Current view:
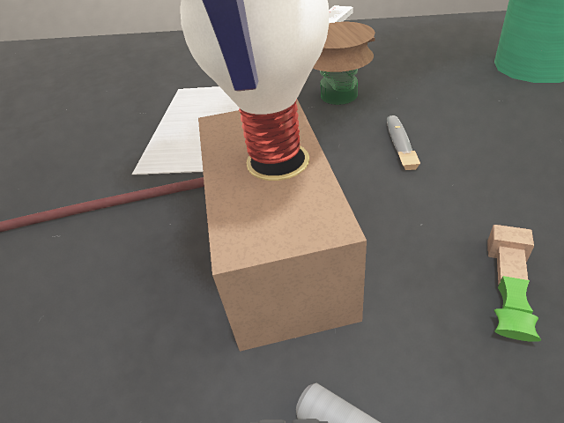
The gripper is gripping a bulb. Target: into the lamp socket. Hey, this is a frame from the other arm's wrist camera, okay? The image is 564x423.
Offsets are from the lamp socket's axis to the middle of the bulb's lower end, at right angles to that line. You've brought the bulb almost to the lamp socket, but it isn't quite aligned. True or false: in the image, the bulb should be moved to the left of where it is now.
False
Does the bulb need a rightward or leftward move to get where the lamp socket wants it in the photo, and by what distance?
Rightward, 1.0 mm
